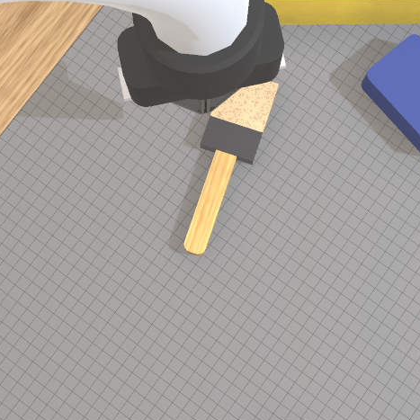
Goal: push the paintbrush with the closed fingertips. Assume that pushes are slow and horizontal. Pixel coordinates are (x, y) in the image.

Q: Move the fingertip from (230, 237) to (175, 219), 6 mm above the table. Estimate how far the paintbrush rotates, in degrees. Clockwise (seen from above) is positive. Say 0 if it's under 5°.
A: 22
